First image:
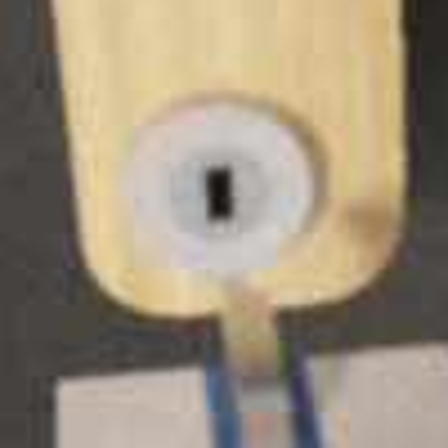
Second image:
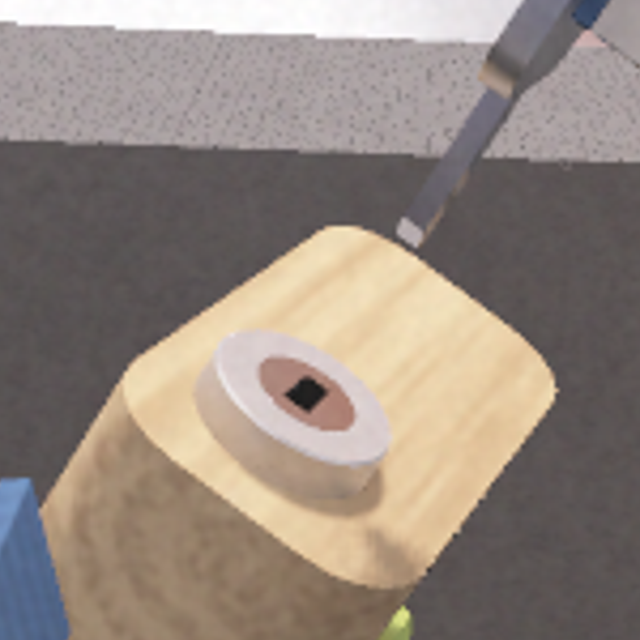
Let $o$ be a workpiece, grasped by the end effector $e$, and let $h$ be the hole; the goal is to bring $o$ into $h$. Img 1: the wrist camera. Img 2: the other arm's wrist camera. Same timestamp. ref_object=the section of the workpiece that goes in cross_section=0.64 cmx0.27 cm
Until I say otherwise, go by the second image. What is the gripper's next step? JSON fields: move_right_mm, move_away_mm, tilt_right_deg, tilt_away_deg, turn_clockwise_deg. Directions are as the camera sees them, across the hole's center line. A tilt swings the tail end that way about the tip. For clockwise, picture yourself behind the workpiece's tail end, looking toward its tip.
{"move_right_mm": 0.2, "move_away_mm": 0.0, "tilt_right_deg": 0, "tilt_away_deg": 0, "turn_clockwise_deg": 0}
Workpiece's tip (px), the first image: (232, 281)
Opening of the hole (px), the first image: (219, 194)
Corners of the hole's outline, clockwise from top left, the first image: (202, 168), (232, 165), (235, 220), (207, 223)
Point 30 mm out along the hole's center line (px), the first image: (240, 314)
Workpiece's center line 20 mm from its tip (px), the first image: (248, 378)
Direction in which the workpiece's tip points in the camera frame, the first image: [-0.02, -0.44, 0.90]
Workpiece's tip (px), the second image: (408, 238)
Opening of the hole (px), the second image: (306, 393)
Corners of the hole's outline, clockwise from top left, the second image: (282, 395), (306, 374), (330, 392), (307, 413)
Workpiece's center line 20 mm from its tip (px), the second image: (507, 89)
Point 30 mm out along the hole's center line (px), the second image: (446, 185)
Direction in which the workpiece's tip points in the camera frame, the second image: [-0.54, 0.76, 0.37]
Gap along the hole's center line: 22.5 mm
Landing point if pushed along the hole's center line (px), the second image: (305, 392)
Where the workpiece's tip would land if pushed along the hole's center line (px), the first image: (217, 194)
